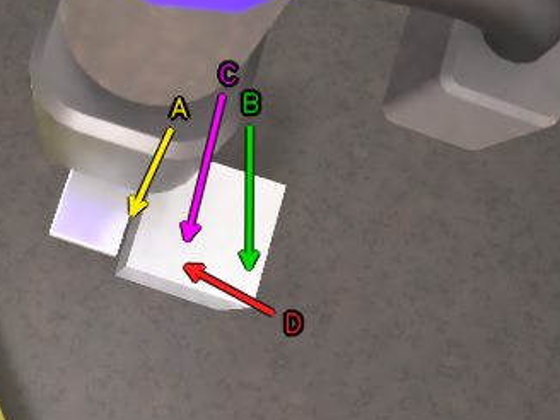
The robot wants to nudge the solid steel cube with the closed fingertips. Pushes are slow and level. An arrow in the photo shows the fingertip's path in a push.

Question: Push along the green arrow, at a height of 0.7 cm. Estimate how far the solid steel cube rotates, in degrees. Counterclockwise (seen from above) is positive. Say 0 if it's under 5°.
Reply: -48
